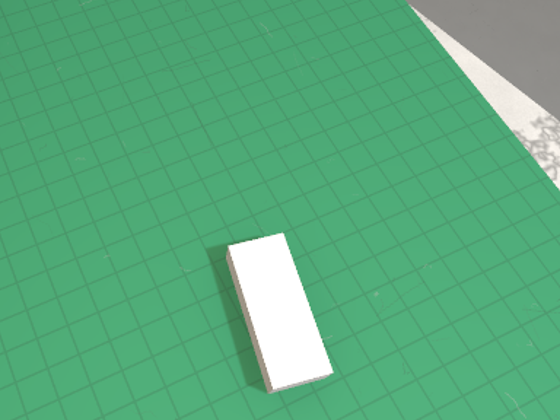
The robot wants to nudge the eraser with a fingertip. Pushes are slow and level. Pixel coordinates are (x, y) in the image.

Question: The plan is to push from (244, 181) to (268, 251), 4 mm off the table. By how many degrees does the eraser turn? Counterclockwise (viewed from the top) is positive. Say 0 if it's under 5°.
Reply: 0
